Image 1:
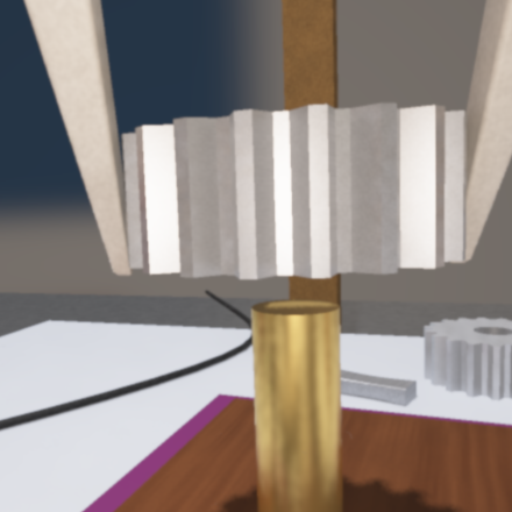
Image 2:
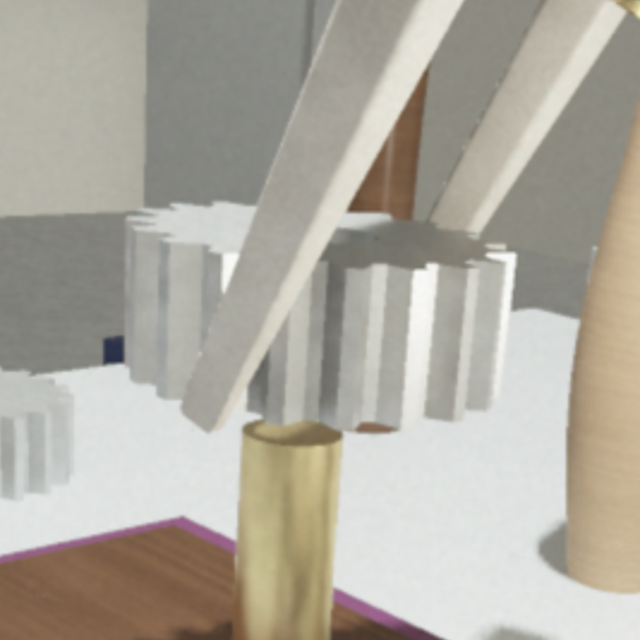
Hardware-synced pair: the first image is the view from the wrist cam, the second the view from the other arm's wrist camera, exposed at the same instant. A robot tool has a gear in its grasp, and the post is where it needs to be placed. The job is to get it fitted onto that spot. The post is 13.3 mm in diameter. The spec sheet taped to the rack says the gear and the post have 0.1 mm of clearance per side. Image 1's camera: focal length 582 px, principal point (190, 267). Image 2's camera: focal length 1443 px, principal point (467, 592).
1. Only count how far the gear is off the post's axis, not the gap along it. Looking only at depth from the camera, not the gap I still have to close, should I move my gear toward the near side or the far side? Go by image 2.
Toward the far side.

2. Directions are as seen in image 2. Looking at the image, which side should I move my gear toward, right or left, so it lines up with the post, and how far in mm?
Left, 2.4 mm

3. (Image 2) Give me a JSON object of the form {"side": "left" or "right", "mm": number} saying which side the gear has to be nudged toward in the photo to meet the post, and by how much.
{"side": "left", "mm": 2.4}
